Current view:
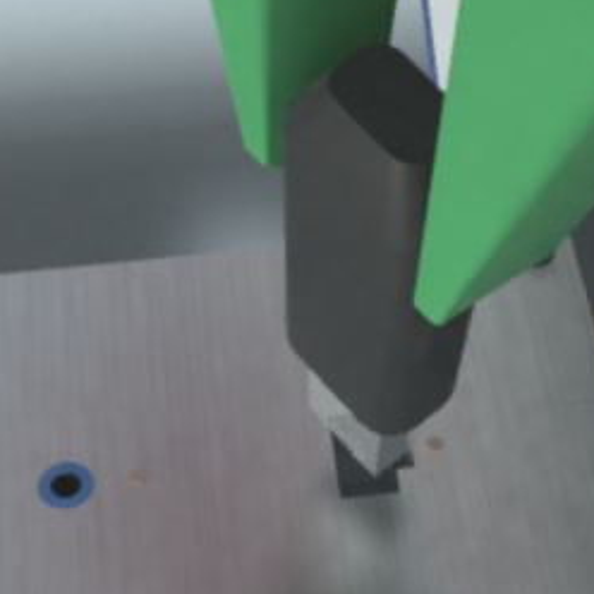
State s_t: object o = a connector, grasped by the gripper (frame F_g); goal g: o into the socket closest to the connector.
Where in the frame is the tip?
(363, 425)

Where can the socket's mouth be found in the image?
(363, 453)

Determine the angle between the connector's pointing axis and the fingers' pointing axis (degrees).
11

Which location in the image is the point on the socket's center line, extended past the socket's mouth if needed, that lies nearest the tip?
(364, 415)

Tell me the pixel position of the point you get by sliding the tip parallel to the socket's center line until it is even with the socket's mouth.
(362, 463)

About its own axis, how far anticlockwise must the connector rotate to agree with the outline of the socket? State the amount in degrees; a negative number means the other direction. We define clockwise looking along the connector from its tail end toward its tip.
-33

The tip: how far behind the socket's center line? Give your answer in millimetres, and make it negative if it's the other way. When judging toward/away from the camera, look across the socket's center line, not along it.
-1.4

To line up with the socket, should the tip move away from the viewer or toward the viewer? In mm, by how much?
1.4 mm away

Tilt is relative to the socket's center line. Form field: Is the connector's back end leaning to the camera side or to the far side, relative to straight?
The back end leans 10° to the camera side.

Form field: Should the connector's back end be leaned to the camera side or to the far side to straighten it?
The back end should be leaned 10° to the far side.
